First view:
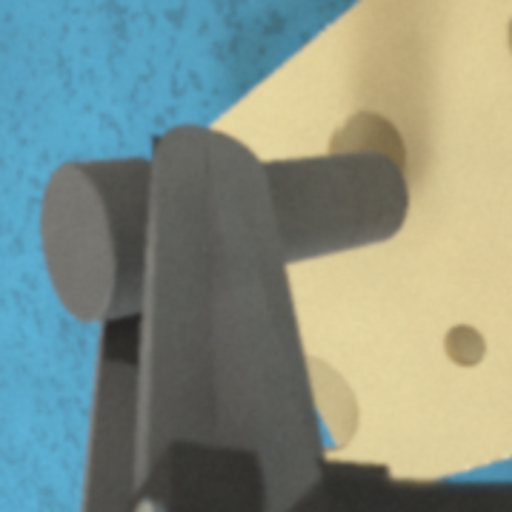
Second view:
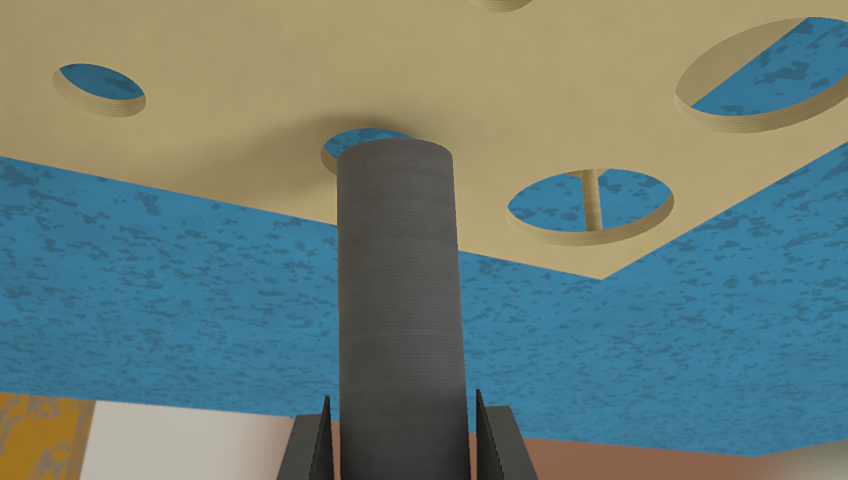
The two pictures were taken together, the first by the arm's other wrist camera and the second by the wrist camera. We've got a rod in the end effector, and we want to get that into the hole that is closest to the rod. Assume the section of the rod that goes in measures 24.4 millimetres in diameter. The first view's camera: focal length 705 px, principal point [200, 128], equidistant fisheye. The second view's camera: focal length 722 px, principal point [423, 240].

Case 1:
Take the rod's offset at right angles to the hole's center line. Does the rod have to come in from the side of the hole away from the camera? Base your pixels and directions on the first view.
No

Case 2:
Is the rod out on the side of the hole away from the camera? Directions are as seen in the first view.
No

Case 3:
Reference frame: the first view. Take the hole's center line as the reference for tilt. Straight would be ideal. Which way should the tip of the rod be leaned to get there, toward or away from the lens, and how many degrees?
Away from the lens, 8.9°

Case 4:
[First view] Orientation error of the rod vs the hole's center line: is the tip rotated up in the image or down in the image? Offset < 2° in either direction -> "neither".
Down

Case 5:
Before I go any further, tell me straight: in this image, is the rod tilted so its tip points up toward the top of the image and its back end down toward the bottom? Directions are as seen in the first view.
No

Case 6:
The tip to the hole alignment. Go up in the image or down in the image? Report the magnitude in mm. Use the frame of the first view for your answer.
10.9 mm up

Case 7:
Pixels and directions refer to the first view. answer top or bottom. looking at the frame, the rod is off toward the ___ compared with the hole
bottom
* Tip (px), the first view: [371, 197]
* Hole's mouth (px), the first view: [365, 156]
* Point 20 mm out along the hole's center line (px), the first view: [325, 166]
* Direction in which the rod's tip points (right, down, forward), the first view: [0.80, -0.04, 0.60]
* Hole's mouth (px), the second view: [375, 159]
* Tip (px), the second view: [394, 161]
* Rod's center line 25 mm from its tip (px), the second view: [398, 277]
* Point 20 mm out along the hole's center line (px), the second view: [371, 238]
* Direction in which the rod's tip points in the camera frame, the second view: [-0.04, -0.96, 0.27]
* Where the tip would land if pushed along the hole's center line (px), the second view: [395, 135]
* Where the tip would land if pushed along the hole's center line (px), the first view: [383, 192]
